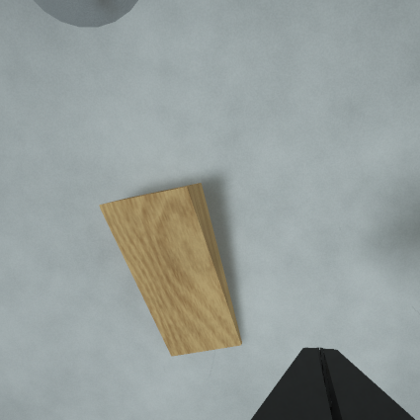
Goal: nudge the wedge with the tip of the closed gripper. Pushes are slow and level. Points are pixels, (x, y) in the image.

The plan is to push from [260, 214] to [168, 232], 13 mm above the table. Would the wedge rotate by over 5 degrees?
Yes.
